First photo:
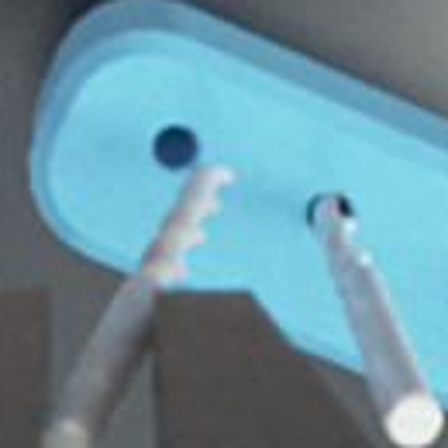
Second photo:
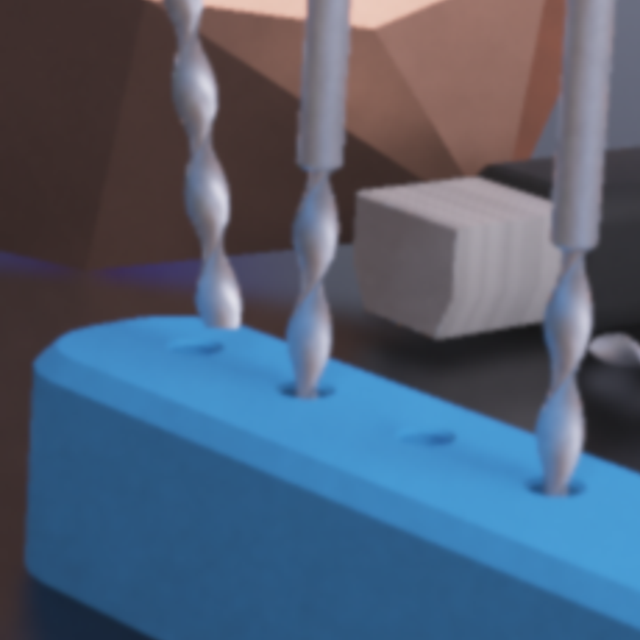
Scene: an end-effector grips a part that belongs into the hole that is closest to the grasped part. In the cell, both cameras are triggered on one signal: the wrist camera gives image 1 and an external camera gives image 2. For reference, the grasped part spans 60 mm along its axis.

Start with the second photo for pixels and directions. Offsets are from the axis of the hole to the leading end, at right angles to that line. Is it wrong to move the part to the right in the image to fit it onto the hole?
Yes
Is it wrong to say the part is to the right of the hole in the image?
No
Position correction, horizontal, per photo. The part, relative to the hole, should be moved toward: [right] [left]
Left
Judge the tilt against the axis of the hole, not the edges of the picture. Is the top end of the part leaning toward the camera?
No
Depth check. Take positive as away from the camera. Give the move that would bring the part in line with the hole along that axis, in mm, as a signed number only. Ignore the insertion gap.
+2.6
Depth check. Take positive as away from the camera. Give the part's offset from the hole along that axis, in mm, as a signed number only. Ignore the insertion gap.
-2.6
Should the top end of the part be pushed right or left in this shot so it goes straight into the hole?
Right.
